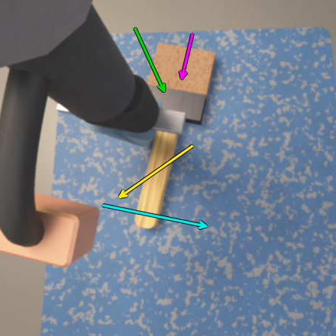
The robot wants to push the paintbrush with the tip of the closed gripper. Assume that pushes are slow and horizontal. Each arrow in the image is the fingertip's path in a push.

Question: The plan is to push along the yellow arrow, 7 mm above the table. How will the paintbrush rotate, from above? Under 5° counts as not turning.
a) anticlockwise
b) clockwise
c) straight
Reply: b
